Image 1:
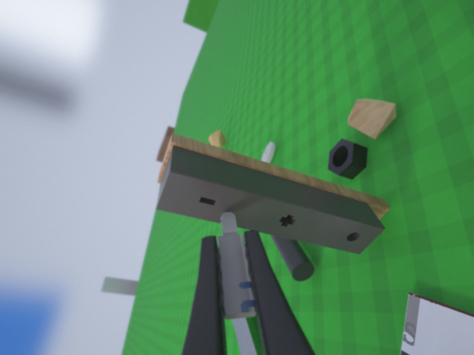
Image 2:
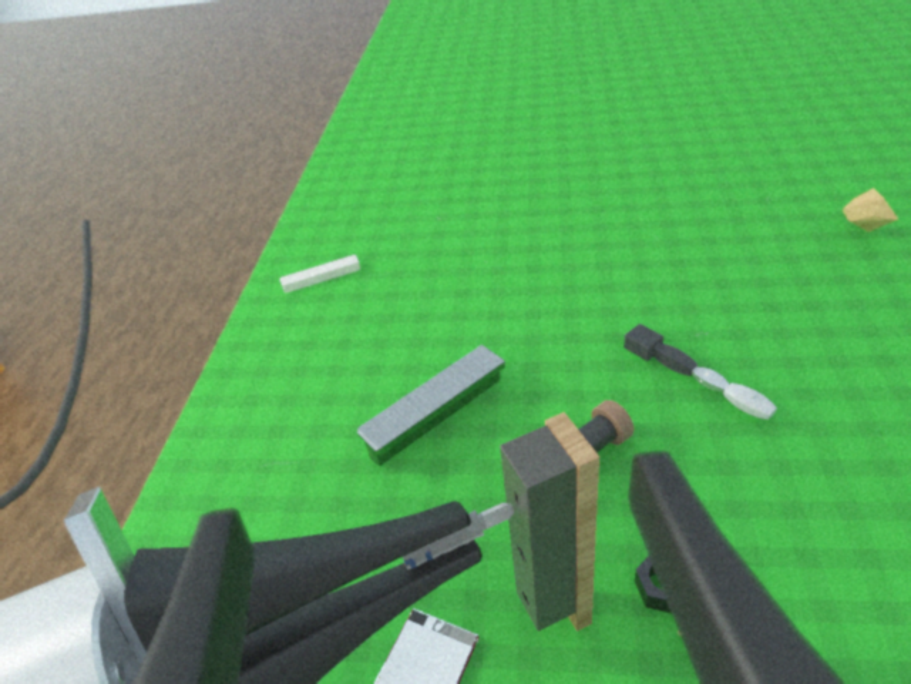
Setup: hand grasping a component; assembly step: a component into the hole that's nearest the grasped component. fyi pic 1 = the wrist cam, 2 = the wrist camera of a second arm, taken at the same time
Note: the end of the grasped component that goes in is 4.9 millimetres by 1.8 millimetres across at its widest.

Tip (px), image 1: [227, 213]
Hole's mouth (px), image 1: [207, 201]
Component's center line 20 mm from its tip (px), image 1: [233, 260]
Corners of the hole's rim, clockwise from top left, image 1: [201, 197], [216, 200], [213, 205], [199, 201]
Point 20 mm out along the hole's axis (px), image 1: [210, 248]
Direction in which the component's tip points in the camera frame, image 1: [-0.11, -0.59, 0.80]
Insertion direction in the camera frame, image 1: [-0.11, -0.59, 0.80]
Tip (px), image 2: [512, 508]
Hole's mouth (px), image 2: [516, 498]
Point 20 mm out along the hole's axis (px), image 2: [455, 525]
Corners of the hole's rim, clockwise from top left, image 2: [514, 490], [517, 495], [518, 506], [515, 500]
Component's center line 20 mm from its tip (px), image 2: [453, 534]
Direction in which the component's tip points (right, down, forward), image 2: [0.91, -0.35, 0.22]
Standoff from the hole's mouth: 0.6 mm
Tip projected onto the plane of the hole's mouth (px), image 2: [513, 507]
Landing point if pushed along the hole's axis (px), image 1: [227, 212]
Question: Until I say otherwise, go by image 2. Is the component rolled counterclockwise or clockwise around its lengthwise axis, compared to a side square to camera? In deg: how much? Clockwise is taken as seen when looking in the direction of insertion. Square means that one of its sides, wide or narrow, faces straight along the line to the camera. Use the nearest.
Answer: Can't tell exactly from this view: probably between 47 degrees clockwise and 6 degrees clockwise. I'd look again from closer, or from another side.
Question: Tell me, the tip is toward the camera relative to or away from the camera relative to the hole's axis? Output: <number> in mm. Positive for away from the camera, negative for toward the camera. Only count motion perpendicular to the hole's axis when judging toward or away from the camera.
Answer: 8.4
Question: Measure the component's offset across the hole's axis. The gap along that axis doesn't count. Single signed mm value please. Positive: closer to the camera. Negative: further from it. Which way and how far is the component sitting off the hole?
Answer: -8.4
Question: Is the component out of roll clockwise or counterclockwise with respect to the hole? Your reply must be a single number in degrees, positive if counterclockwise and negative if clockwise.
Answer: 24
